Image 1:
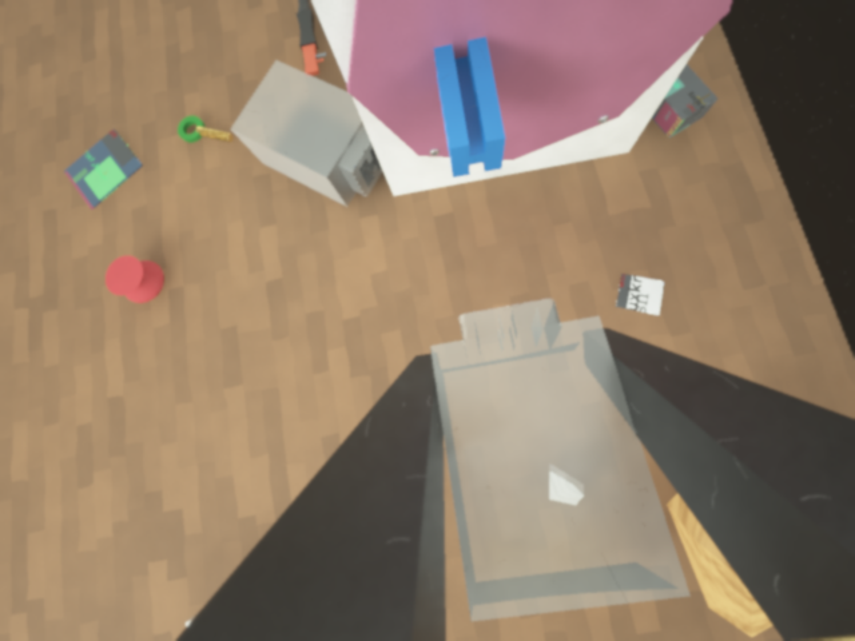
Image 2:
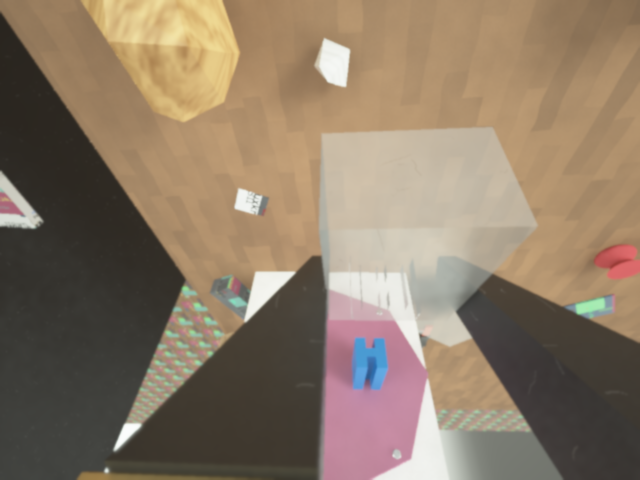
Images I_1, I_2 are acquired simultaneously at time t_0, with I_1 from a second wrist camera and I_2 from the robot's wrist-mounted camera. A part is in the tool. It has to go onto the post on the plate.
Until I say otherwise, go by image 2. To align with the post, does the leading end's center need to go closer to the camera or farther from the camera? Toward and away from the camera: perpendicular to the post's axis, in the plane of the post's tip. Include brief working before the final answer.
Image 2: leading end at [381, 290], post at [371, 352]
Image 1: leading end at [504, 322], post at [477, 159]
Let g be the gap along the axis, d the offset away from image 2's camera, and s the offset to the right in image 2
s ≈ -1.8 mm
In image 2 it looks 29.3 mm out along the axis: 0.41 g + 0.91 d + 0.01 s = 29.3
In image 1 it looks 54.1 mm out along the axis: 0.85 g + 0.48 d - 0.2 s = 54.1
Solving: g = 60.4 mm, d = 5.0 mm
So: closer
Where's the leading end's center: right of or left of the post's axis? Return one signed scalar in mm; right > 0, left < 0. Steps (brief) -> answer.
Leading end at [381, 290], post at [371, 352]
Gap along the axis ≈ 59.9 mm
Pushed straight on, it lands at [369, 343]
Its miss has a component of 2.9 px left
Scale that way ≈ 1.63 px/mm
Offset = 2.9 / 1.63 = 1.8 mm
So: -1.8
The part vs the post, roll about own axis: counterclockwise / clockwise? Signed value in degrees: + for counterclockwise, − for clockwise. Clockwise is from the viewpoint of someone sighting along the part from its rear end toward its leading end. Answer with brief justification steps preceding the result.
Across its leading end, its midline runs from [350, 290] to [412, 290]
Matched to the post, that would run from [350, 290] to [412, 290]
So it's rolled about 0°
So: 0
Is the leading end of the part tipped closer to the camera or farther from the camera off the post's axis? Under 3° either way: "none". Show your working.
Leading end at [381, 290]
50 mm back along its center line: [397, 234]
If it were straight, that would be at [397, 213]
The difference has a component of 17.9 px closer to the camera
At about 1.86 px/mm, that's 17.9 / 1.86 = 9.6 mm
Its rear end leans asin(9.6 / 50) = 11° that way, so its leading end points farther from the camera
So: farther
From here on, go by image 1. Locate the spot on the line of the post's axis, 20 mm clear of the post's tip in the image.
[486, 210]
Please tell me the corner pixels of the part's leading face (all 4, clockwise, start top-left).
[458, 314], [555, 296], [542, 329], [463, 343]
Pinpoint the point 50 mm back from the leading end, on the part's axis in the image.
[538, 474]
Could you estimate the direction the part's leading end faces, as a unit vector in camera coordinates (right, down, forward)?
[-0.14, -0.92, 0.37]
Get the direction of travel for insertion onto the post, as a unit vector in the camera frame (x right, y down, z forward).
[-0.13, -0.97, 0.18]
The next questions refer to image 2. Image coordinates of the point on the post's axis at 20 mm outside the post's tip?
[374, 337]
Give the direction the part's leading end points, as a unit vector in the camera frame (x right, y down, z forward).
[0.06, 0.54, 0.84]
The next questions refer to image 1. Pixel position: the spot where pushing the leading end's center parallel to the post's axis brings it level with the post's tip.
[477, 167]
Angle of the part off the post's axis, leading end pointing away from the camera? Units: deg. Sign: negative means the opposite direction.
11
